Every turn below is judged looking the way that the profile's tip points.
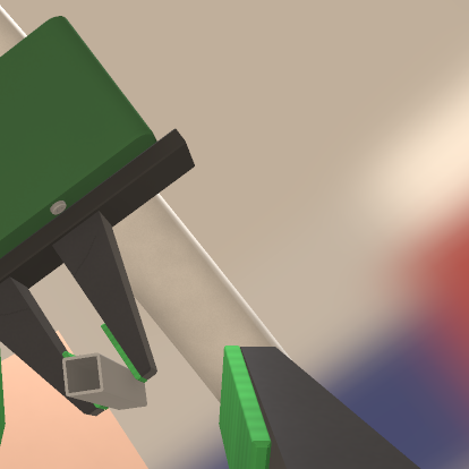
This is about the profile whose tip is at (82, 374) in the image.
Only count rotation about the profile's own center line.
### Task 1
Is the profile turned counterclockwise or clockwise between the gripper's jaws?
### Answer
counterclockwise
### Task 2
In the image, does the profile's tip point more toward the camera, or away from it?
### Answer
toward
